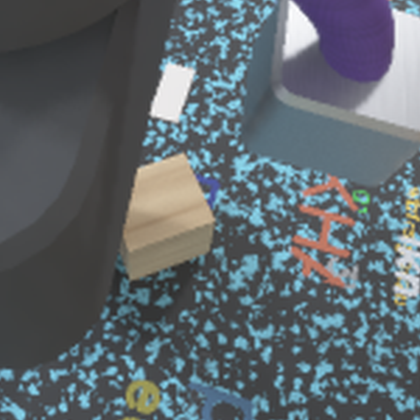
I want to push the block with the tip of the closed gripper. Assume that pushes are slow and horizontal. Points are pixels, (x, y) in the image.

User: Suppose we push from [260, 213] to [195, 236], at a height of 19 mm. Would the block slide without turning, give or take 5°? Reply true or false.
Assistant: false
